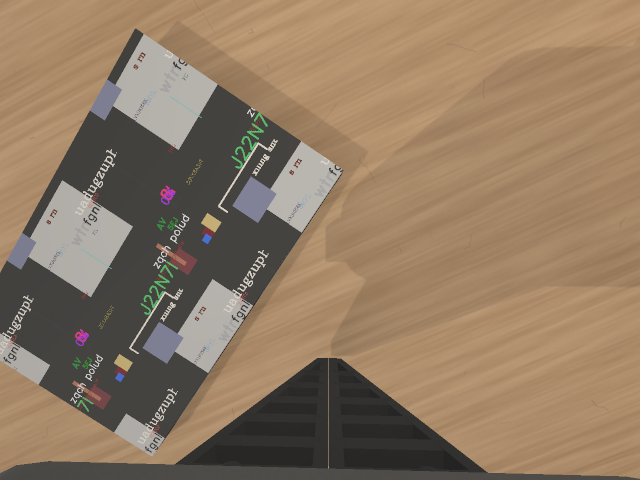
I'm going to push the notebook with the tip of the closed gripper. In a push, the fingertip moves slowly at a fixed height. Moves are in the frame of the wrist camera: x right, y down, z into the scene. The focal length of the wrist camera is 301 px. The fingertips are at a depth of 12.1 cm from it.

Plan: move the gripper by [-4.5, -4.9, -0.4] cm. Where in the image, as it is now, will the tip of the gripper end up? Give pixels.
[213, 244]

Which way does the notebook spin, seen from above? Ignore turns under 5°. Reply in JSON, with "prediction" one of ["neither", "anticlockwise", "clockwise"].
{"prediction": "anticlockwise"}
